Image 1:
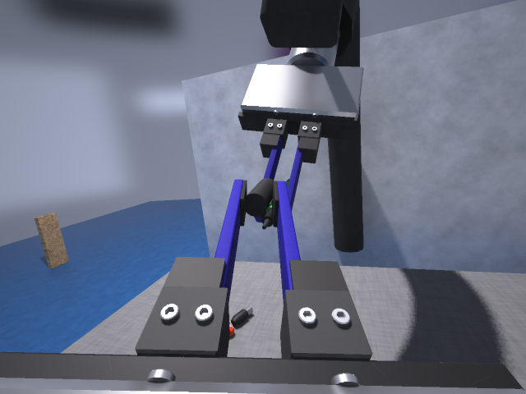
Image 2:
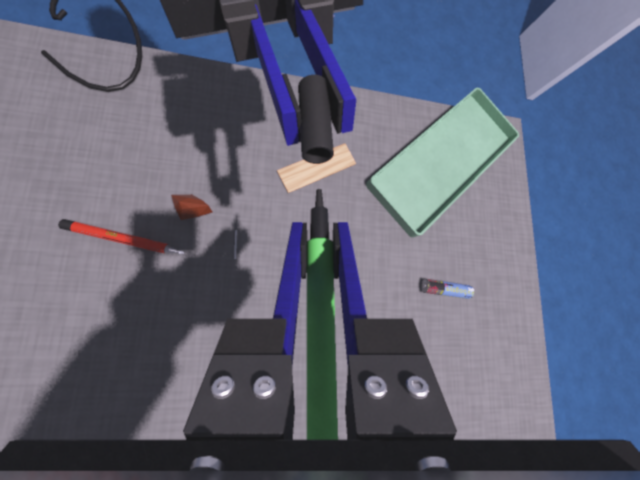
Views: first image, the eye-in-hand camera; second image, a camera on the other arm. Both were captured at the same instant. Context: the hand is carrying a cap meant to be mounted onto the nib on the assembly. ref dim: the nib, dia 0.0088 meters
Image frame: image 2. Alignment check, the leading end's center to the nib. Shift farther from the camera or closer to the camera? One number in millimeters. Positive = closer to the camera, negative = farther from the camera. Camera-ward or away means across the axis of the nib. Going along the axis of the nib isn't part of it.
-27.8
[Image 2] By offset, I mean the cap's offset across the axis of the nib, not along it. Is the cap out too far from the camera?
No
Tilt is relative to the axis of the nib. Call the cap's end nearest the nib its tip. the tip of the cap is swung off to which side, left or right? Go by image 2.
right
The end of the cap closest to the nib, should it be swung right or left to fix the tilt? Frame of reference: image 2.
It should be swung left.
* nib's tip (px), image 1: [263, 227]
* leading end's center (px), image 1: [267, 187]
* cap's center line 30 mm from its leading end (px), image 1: [255, 204]
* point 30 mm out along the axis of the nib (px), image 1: [249, 251]
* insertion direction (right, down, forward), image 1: [0.27, -0.30, 0.91]
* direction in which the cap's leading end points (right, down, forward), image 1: [0.22, -0.31, 0.93]
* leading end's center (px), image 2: [317, 155]
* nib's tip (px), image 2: [319, 190]
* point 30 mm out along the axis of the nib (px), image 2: [318, 134]
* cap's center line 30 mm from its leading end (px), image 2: [313, 90]
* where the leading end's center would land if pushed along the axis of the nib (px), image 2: [317, 156]
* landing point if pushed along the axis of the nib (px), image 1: [267, 187]
